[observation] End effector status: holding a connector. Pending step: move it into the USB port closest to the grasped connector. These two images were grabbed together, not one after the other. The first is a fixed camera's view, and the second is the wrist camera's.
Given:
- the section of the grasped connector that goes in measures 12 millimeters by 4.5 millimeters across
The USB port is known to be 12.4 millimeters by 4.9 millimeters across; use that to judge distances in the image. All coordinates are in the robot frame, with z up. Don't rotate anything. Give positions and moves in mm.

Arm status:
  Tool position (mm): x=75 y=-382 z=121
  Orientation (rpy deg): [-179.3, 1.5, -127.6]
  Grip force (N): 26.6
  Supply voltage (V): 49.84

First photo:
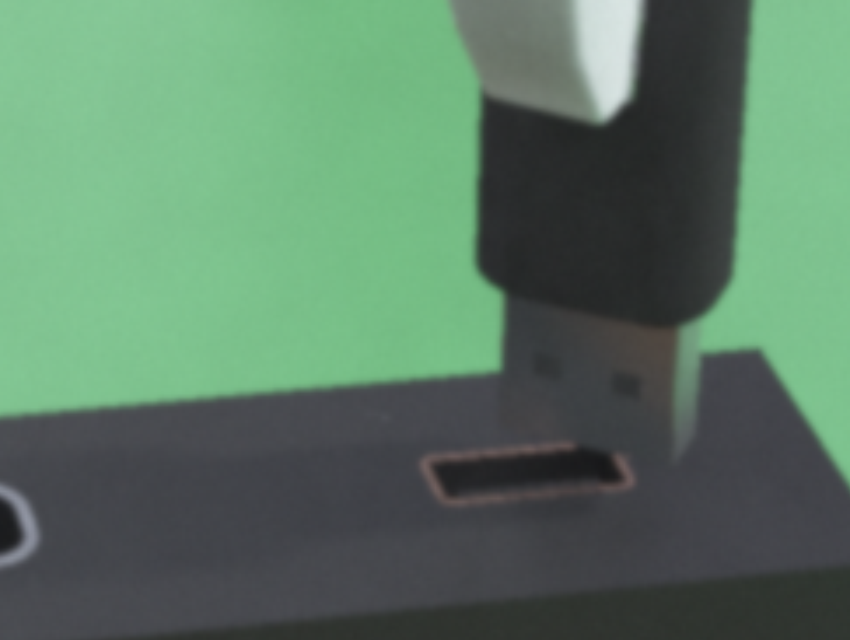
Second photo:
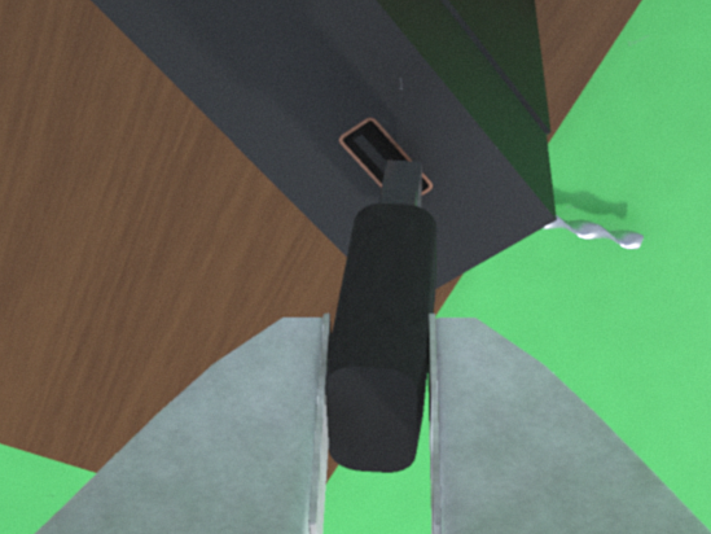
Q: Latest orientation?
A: [-179.3, 1.5, -127.6]
